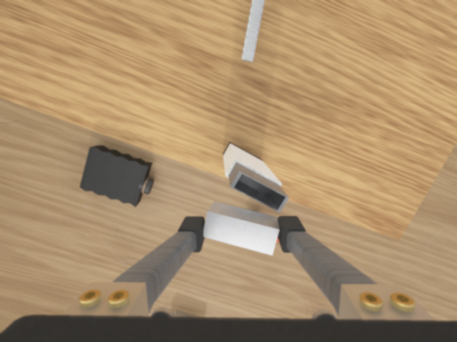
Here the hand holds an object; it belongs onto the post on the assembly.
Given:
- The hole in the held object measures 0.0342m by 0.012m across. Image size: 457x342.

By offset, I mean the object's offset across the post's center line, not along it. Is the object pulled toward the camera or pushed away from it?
pushed
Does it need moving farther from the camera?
No.
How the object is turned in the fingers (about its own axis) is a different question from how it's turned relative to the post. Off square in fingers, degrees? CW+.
+13°
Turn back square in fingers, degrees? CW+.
-13°
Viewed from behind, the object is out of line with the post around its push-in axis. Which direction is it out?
Counterclockwise
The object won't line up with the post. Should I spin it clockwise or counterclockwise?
Spin it 17° clockwise.
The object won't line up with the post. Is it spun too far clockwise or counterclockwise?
It's spun 17° too far counterclockwise.
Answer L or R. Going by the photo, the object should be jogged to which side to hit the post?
R
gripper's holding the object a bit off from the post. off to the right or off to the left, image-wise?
to the left
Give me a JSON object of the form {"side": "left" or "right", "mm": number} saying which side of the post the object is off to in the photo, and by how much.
{"side": "left", "mm": 14.1}
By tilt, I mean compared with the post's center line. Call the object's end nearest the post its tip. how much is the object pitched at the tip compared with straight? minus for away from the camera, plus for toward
-6°
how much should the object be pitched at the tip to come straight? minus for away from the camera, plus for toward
+6°
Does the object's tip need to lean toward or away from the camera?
It needs to lean toward the camera.
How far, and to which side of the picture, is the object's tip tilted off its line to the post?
10° to the right
